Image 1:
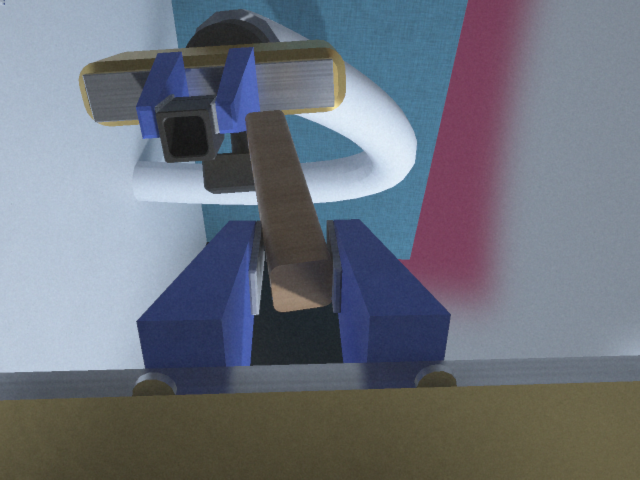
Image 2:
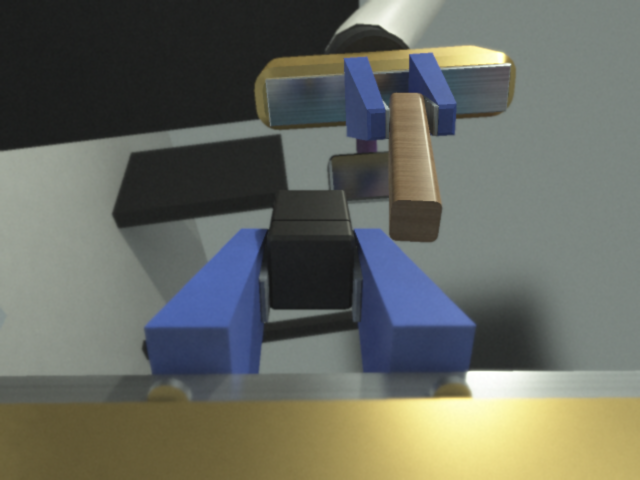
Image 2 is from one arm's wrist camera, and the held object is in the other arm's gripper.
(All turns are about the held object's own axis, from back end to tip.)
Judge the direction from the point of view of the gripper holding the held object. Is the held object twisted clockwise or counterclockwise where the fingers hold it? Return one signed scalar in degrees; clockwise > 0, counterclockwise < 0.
-2.4
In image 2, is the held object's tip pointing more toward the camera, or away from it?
toward
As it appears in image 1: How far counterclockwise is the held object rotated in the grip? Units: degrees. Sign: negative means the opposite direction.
2.4
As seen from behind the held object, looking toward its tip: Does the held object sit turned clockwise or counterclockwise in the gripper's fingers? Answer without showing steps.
counterclockwise
